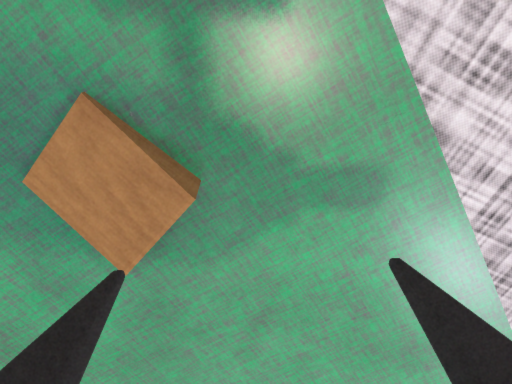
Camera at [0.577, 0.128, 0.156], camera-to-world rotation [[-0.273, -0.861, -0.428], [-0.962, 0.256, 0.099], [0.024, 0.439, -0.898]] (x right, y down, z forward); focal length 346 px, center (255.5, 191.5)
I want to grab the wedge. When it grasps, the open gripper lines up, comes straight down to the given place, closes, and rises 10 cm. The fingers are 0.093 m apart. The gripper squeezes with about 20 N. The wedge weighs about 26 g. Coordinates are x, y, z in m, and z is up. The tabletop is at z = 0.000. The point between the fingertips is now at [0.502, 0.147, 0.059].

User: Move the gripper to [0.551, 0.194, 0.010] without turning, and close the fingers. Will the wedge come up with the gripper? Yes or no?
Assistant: No
